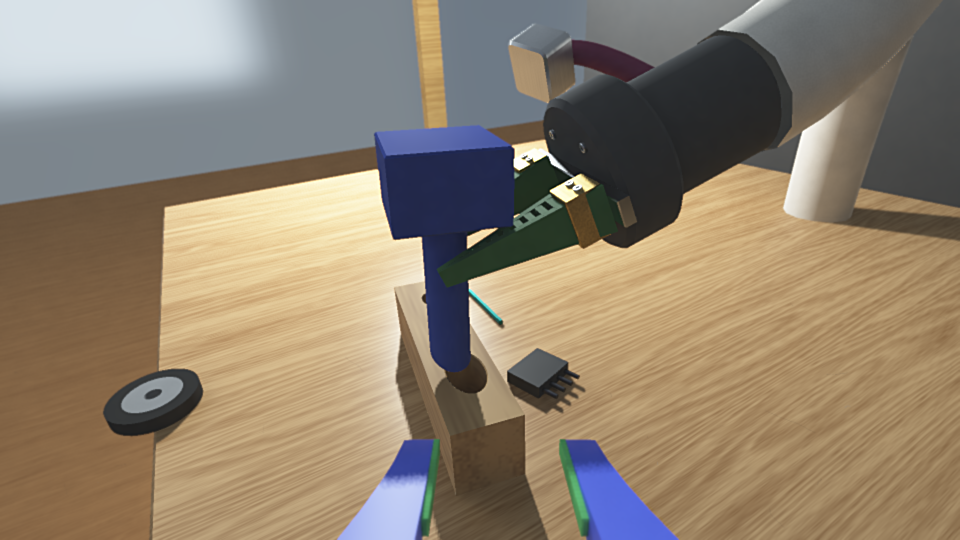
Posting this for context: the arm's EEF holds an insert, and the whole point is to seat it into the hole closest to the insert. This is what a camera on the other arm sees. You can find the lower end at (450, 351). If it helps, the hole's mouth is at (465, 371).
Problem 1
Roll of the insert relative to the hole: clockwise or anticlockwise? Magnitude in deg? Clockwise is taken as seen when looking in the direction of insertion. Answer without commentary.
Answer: Clockwise, 3 deg
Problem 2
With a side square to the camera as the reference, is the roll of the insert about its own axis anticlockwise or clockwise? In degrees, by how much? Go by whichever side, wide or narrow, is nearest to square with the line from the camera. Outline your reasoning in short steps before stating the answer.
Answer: Across its lower end, its midline runs from (432, 355) to (467, 348)
Square to the camera, that would run from (432, 353) to (468, 350)
So it's rolled about 10° anticlockwise
=> Anticlockwise, 10 deg
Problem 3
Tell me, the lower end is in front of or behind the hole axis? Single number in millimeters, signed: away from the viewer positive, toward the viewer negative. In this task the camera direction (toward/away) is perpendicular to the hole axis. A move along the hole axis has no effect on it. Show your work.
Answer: Lower end at (450, 351), hole at (465, 371)
Gap along the axis ≈ 12.4 mm
Pushed straight in, it lands at (451, 370)
Its miss has a component of 2.2 px away from the viewer
Scale that way ≈ 1.14 px/mm
Offset = 2.2 / 1.14 = 1.9 mm
=> 1.9
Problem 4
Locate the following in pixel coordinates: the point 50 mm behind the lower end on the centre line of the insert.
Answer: (445, 269)
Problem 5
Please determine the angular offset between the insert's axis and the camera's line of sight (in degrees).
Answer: 54 deg
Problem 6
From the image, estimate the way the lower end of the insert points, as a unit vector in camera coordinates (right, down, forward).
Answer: [0.02, 0.89, 0.45]
